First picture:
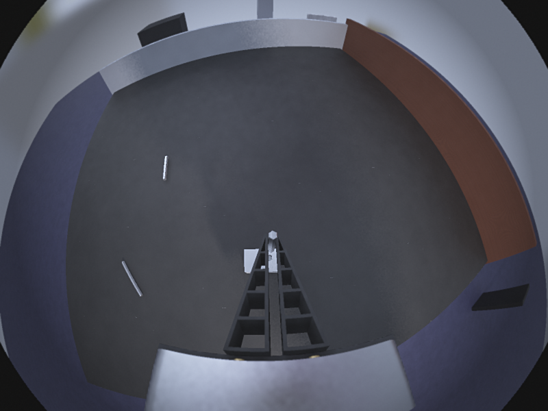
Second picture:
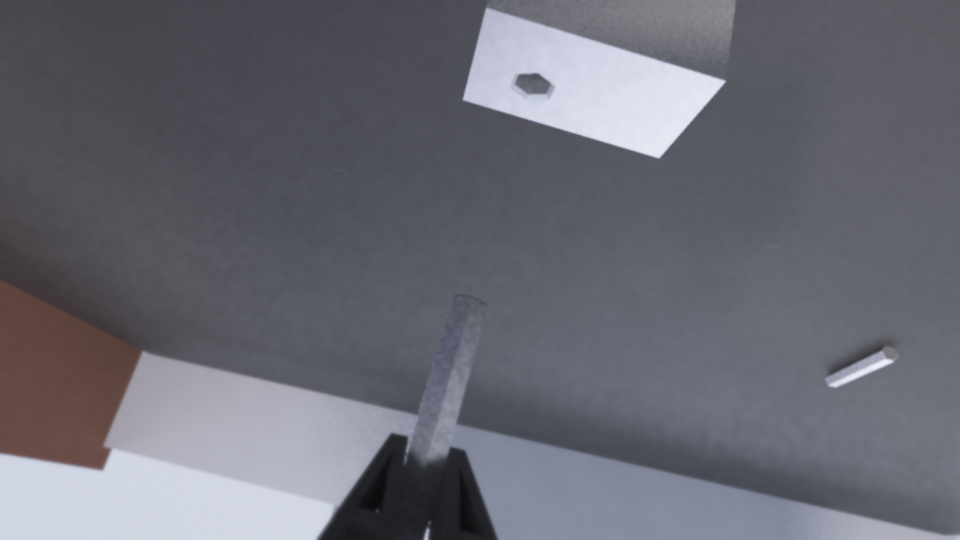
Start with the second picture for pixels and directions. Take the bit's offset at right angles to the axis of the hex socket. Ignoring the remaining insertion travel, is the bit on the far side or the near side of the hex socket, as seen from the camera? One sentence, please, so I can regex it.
It is on the far side.

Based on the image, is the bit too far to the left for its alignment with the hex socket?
Yes

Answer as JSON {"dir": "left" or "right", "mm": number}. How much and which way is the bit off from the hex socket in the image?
{"dir": "left", "mm": 1.7}

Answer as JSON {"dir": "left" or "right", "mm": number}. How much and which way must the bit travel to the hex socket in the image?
{"dir": "right", "mm": 1.7}

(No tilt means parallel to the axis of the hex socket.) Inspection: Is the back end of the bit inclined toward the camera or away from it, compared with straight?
The back end is inclined 2° away from the camera.

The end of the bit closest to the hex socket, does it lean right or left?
It leans right.
